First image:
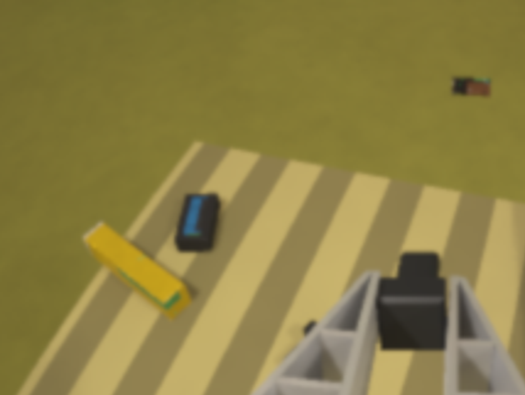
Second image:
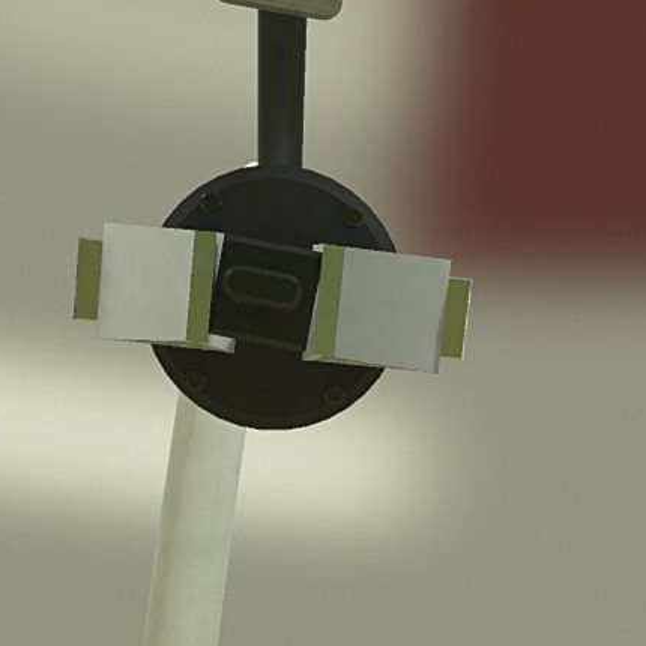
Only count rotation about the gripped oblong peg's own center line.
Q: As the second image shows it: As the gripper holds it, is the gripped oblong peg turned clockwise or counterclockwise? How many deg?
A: clockwise, 5°
